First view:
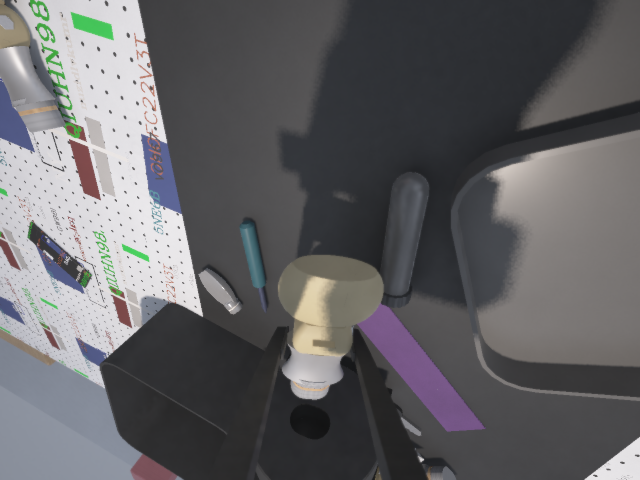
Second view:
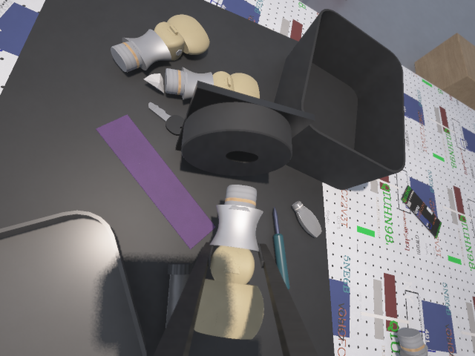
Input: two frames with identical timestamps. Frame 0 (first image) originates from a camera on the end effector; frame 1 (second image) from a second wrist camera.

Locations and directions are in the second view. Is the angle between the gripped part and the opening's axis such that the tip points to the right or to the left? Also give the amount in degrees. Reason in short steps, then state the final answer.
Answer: Tip at (242, 189)
50 mm back along its center line: (233, 254)
If it were straight, that would be at (240, 255)
The difference has a component of 6.8 px to the left
At about 1.39 px/mm, that's 6.8 / 1.39 = 4.9 mm
Its back end leans asin(4.9 / 50) = 6° that way, so its tip points to the right
Answer: 6° right

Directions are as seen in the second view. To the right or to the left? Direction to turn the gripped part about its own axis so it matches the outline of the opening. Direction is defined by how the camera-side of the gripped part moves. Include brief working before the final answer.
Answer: Across its tip, its midline runs from (228, 187) to (256, 190)
Matched to the opening, that would run from (228, 185) to (254, 192)
So it's rolled about 20° to the left
Answer: right

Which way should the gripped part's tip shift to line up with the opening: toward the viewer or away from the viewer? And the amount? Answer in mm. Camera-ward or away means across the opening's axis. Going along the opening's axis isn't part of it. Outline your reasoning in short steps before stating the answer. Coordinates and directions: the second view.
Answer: The second view: tip at (242, 189), opening at (242, 157)
The first view: tip at (309, 385), opening at (310, 420)
Let g be the gap along the axis, d the offset away from the second view's camera, and s the offset to the right in the second view
s ≈ 0.6 mm
In the second view it looks 25.2 mm out along the axis: 0.91 g + 0.41 d = 25.2
In the first view it looks 19.0 mm out along the axis: 0.45 g + 0.89 d - 0.03 s = 19.0
Solving: g = 23.4 mm, d = 9.5 mm
Answer: 9.5 mm toward

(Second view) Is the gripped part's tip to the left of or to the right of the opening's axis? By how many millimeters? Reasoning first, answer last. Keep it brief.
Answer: Tip at (242, 189), opening at (242, 157)
Gap along the axis ≈ 23.3 mm
Pushed straight in, it lands at (242, 161)
Its miss has a component of 0.8 px to the right
Scale that way ≈ 1.24 px/mm
Offset = 0.8 / 1.24 = 0.6 mm
Answer: 0.6 mm right

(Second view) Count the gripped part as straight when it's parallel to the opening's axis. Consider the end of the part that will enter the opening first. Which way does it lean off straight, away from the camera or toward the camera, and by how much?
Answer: Away from the camera, 4°

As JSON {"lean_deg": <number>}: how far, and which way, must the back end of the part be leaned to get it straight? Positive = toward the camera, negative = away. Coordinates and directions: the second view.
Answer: {"lean_deg": -4}
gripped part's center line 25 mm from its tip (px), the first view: (314, 362)
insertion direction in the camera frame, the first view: [-0.04, 0.84, 0.55]
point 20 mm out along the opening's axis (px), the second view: (241, 181)
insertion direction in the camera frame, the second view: [0.03, -0.95, 0.32]
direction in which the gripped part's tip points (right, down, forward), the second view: [0.13, -0.92, 0.38]
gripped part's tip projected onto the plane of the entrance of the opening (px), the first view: (309, 405)

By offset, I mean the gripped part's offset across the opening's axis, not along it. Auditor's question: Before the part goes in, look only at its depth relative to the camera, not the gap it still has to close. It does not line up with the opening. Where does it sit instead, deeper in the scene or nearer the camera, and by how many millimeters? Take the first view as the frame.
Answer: Deeper in the scene, 9.5 mm

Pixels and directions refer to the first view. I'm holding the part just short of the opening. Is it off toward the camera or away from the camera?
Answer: It's off away from the camera.
